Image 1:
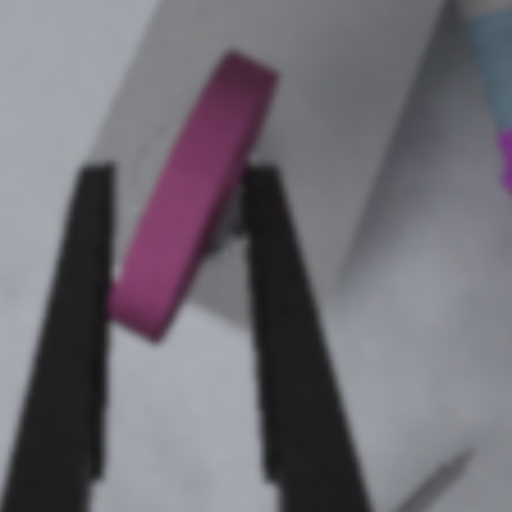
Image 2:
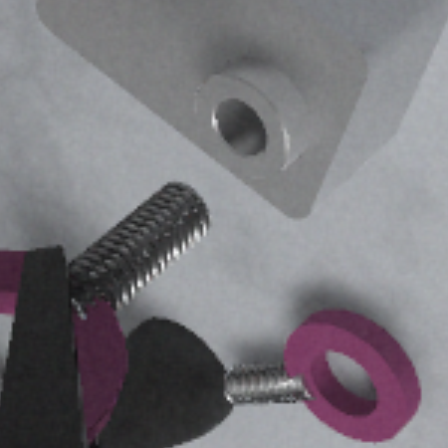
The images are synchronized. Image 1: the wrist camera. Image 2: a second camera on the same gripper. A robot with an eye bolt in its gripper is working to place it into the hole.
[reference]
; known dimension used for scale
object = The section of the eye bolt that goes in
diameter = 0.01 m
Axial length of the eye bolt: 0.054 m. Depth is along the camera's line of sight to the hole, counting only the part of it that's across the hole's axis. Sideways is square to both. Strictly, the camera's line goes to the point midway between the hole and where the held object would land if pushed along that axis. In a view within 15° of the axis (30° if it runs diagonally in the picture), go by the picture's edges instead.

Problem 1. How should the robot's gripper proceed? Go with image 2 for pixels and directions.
Move the eye bolt 5 mm up in the image and 6 mm away from the camera. Then guide it straight in.
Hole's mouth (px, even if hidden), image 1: (197, 187)
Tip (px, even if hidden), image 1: (205, 227)
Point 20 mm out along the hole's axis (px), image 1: (199, 170)
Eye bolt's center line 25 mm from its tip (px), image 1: (200, 207)
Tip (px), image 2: (187, 207)
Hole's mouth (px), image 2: (239, 128)
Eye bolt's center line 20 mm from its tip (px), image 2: (98, 282)
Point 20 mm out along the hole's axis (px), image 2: (160, 189)
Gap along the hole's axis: 22 mm
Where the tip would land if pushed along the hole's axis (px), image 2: (276, 136)
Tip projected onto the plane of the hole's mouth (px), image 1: (203, 241)
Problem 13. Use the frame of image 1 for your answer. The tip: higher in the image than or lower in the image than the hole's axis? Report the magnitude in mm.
Lower, 8 mm
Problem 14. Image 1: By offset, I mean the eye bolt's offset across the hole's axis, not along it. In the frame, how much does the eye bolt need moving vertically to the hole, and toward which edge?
8 mm, toward the top edge
